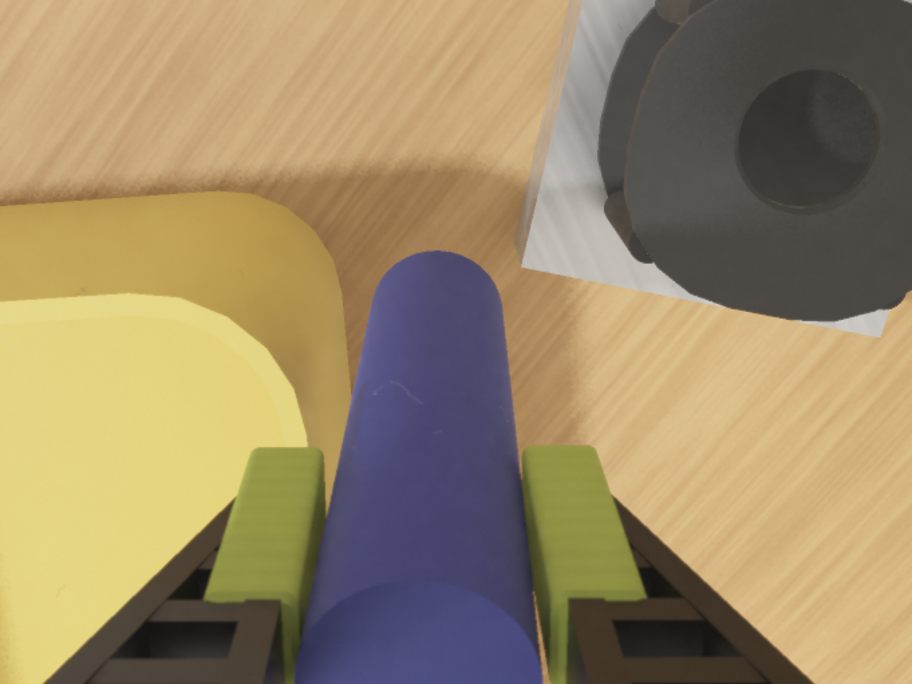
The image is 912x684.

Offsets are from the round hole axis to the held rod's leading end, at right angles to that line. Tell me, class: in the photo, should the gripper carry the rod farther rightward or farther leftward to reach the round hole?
It should carry it farther rightward.
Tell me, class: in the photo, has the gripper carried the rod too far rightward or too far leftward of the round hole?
It has carried it too far leftward.
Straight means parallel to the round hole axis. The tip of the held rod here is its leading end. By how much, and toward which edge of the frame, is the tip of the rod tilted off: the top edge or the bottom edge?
2° toward the top edge
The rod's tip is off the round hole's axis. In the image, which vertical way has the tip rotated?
Up
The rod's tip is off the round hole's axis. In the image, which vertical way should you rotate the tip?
Down
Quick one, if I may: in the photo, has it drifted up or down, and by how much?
Down, 20 mm
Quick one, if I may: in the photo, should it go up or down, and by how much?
Up, 20 mm
